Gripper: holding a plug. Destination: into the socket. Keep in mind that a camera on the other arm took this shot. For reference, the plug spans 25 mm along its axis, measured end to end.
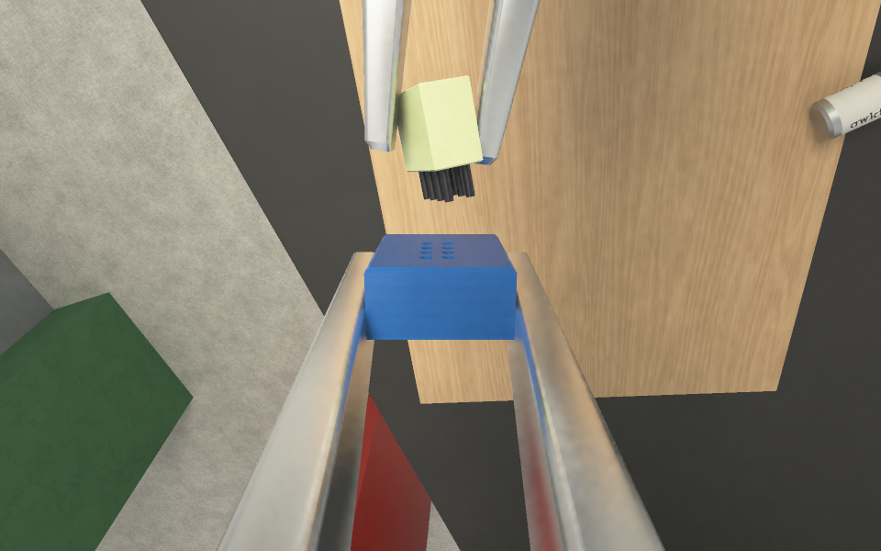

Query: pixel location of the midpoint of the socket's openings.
x=437, y=250
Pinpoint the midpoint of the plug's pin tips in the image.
x=448, y=197
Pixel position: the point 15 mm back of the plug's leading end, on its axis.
x=436, y=132
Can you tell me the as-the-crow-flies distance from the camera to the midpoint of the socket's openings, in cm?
13.0 cm
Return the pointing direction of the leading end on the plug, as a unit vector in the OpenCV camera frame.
[0.19, 0.95, 0.24]
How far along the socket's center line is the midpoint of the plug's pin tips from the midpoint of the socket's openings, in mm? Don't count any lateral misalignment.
12.6 mm
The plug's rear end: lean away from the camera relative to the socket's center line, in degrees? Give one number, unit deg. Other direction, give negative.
1
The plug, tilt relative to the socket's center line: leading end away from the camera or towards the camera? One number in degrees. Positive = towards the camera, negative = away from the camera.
1
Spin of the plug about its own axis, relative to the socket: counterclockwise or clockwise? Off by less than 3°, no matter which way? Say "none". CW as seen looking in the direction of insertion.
counterclockwise
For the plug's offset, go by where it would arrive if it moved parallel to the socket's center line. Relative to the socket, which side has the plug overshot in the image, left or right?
Right
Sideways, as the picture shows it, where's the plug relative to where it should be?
Too far right
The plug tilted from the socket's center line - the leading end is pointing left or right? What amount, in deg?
11° right
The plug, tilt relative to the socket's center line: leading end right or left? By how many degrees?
11° right
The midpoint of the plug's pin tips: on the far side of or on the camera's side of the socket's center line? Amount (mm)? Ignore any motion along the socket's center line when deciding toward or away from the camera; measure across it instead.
0.8 mm to the camera's side
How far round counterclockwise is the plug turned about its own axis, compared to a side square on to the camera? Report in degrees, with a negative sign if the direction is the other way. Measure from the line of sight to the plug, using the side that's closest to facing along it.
19
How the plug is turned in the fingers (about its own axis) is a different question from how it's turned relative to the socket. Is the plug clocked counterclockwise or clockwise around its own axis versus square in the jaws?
counterclockwise
